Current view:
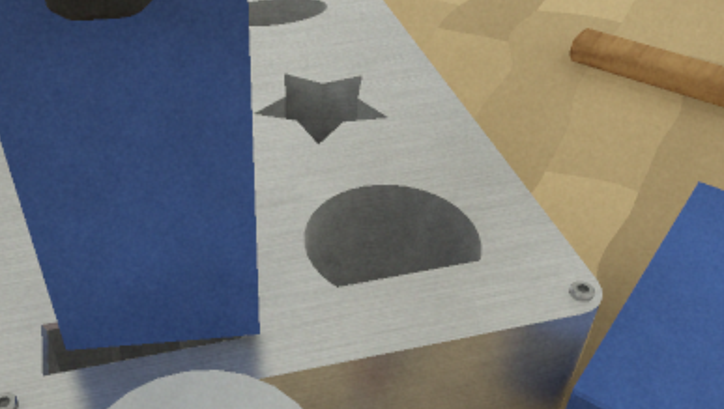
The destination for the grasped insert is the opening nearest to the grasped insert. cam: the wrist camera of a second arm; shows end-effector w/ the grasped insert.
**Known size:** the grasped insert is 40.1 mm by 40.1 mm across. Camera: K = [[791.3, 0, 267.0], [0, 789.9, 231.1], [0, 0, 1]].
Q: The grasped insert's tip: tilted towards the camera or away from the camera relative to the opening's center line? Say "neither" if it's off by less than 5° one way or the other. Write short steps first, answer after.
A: Tip at x=164, y=274
50 mm back along its center line: x=135, y=88
If it were straight, that would be at x=134, y=82
The difference has a component of 5.6 px towards the camera
At about 2.86 px/mm, that's 5.6 / 2.86 = 2.0 mm
Its top leans asin(2.0 / 50) = 2° that way, so its tip points away from the camera
=> neither
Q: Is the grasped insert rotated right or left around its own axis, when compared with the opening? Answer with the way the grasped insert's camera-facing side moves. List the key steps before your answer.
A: Across its tip, its midline runs from x=78, y=281 to x=248, y=267
Matched to the opening, that would run from x=78, y=289 to x=247, y=259
So it's rolled about 8° left
=> left
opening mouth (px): x=136, y=285
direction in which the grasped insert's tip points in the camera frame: [0.02, 0.72, 0.70]
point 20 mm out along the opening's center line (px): x=123, y=218
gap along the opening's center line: 1.6 mm
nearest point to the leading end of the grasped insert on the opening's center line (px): x=135, y=280
